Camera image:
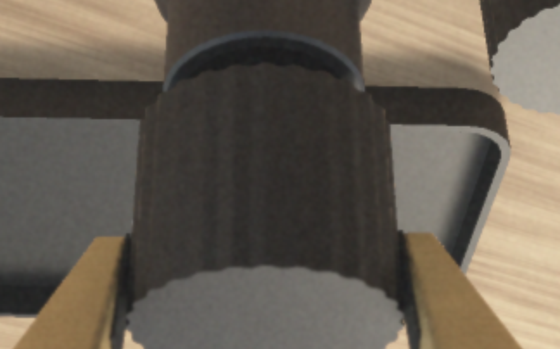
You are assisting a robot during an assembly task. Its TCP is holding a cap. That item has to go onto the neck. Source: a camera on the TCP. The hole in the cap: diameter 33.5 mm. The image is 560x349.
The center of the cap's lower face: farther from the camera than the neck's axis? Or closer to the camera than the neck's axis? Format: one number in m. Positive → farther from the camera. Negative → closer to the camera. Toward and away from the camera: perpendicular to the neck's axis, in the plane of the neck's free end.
0.0004

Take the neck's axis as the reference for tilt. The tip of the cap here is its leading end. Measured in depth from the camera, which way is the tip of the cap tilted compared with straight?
Toward the camera

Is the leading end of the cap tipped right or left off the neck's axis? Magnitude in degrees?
0°

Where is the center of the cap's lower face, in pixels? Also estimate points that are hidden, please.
(265, 139)

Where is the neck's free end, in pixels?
(264, 101)

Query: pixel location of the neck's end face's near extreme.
(263, 36)

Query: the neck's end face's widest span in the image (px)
194 px

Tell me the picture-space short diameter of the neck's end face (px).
120 px

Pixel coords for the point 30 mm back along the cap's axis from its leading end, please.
(265, 317)

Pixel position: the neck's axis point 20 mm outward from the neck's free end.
(265, 207)

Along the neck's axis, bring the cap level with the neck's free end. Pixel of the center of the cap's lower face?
(264, 102)
